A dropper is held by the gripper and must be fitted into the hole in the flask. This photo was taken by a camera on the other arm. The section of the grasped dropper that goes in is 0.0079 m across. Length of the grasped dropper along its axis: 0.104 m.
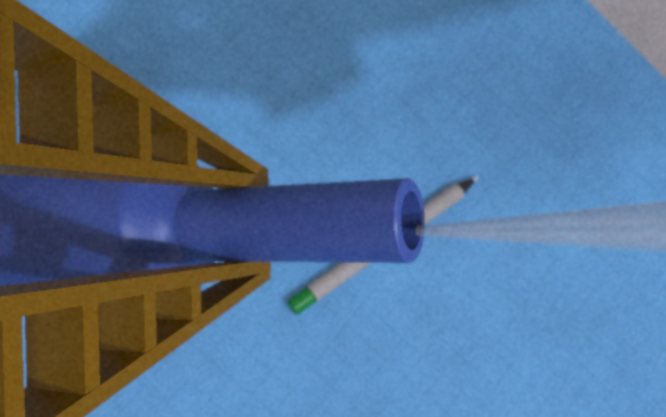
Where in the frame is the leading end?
(417, 230)
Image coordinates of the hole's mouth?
(411, 220)
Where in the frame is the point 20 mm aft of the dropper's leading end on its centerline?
(541, 228)
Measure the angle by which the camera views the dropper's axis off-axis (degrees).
71
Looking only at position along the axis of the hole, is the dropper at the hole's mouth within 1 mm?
Yes
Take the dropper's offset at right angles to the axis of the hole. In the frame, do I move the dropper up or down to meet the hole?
up
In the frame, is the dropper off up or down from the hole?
down
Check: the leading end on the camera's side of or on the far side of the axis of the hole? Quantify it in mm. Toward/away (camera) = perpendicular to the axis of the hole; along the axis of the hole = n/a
2.0 mm to the far side
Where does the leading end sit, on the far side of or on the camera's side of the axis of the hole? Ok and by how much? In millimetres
2.0 mm to the far side
